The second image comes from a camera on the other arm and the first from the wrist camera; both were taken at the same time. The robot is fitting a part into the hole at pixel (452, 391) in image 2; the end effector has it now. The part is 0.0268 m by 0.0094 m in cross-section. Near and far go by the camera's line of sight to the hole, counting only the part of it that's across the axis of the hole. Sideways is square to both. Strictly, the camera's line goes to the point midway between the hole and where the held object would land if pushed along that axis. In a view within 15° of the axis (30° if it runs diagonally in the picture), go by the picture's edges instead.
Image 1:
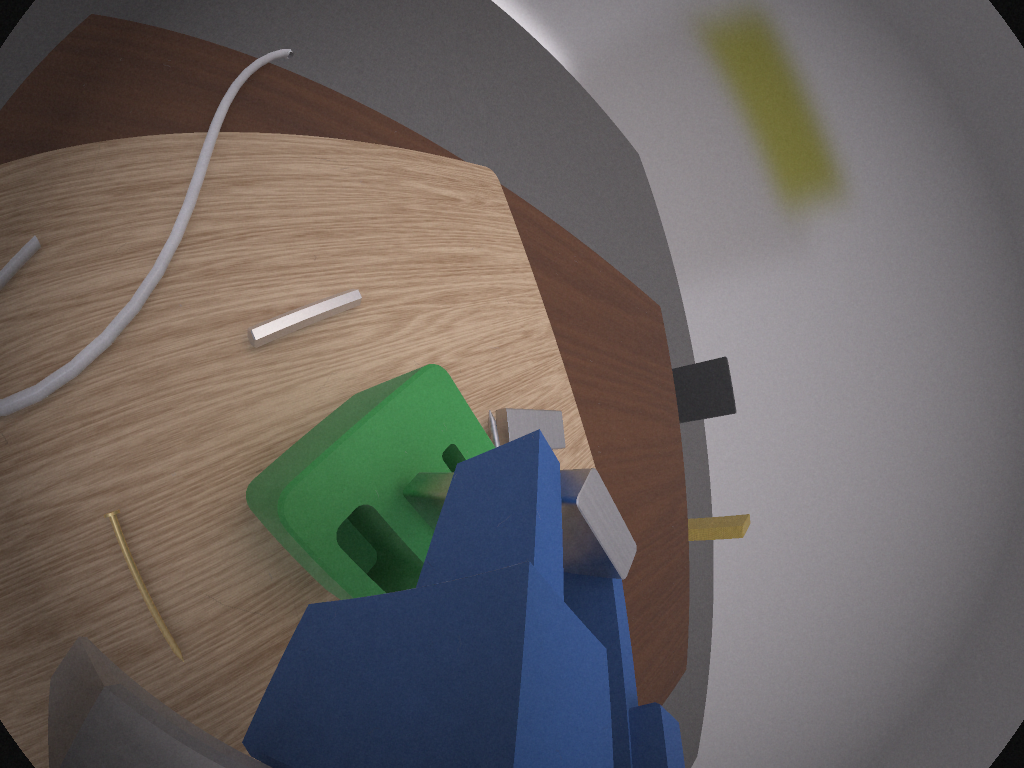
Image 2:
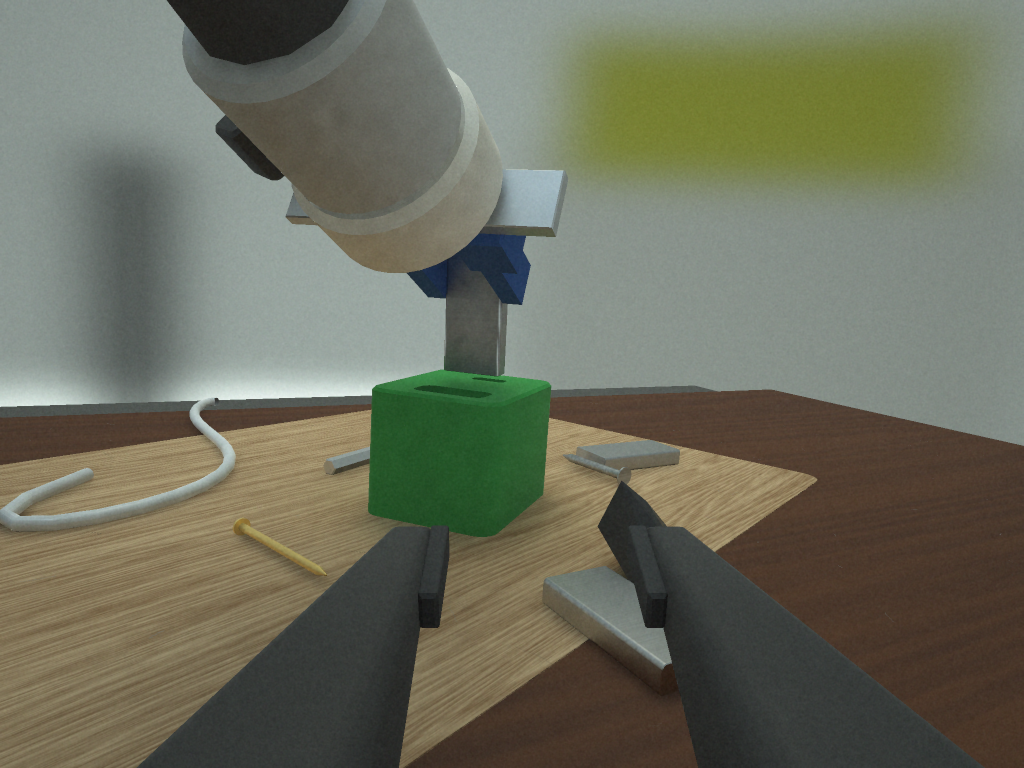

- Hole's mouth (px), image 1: [384, 556]
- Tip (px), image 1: [437, 513]
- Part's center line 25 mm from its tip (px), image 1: [495, 520]
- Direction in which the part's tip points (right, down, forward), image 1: [-0.73, 0.18, 0.66]
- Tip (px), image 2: [474, 371]
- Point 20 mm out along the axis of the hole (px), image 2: [455, 344]
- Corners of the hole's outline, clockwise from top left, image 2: [410, 389], [427, 384], [495, 393], [480, 398]
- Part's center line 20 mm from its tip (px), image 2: [475, 327]
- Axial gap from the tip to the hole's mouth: 6.3 mm
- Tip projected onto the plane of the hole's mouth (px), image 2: [473, 385]
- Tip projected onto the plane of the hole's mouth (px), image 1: [424, 512]
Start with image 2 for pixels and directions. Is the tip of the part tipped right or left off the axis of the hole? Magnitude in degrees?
1° right
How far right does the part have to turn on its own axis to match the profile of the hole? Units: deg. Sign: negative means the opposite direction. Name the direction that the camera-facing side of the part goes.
-1
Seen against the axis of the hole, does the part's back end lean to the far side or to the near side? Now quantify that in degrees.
2° to the near side
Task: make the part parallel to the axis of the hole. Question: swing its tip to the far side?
No
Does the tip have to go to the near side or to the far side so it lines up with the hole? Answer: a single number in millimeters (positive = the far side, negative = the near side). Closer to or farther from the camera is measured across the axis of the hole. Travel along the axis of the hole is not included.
-17.5
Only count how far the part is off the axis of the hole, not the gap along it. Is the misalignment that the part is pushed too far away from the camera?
Yes
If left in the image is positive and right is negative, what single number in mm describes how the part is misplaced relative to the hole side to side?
-8.8 mm
